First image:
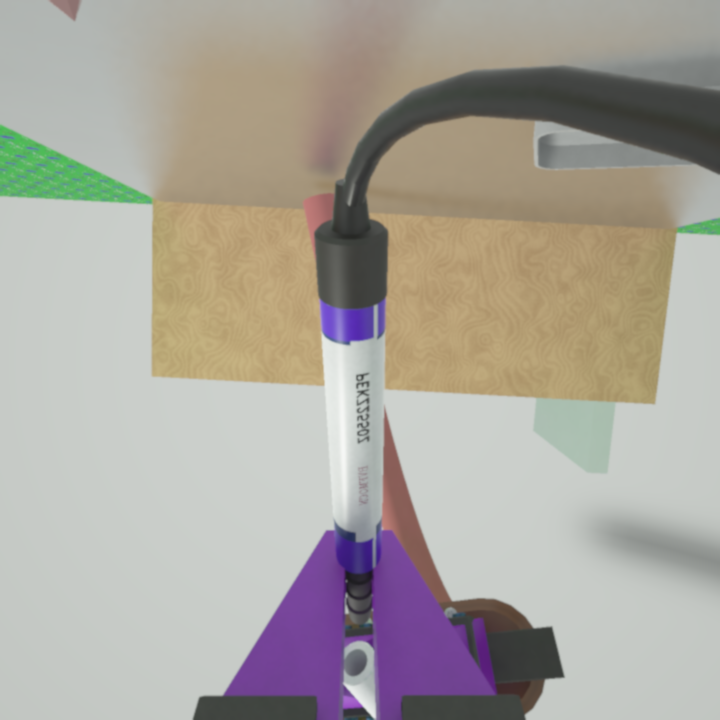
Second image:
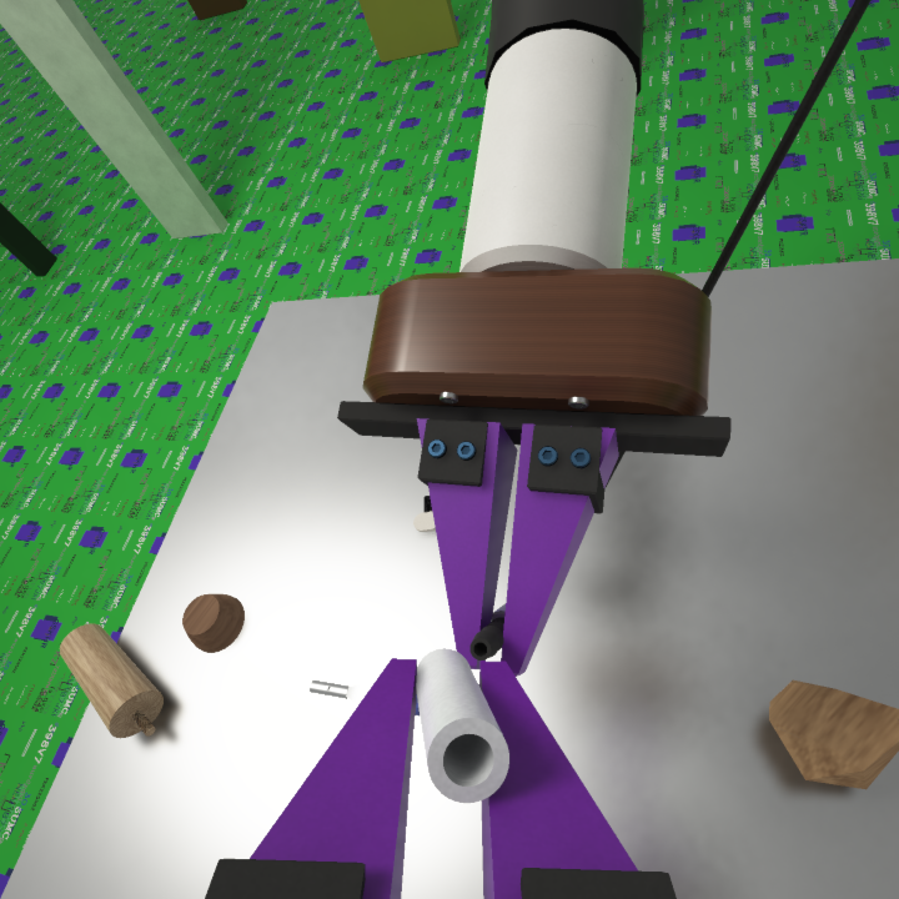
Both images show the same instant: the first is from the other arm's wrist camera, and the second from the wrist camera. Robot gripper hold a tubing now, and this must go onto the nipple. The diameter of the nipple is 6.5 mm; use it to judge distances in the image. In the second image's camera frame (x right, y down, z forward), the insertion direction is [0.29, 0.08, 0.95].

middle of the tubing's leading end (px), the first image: (355, 662)
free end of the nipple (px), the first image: (360, 614)
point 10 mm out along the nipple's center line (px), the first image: (360, 635)
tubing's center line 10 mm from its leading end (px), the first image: (369, 679)
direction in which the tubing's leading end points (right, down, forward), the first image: [-0.39, -0.78, -0.49]
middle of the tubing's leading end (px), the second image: (443, 676)
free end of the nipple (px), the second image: (480, 649)
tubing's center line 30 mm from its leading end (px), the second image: (460, 734)
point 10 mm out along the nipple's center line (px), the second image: (469, 659)
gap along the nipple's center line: 23.9 mm
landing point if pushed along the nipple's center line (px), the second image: (473, 649)
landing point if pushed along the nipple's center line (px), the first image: (353, 613)

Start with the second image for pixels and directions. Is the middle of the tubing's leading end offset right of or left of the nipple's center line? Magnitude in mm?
left, 1.5 mm

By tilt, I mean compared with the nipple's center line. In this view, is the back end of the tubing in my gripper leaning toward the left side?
No

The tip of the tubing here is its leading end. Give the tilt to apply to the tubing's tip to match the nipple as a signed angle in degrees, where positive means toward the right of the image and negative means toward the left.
+22°
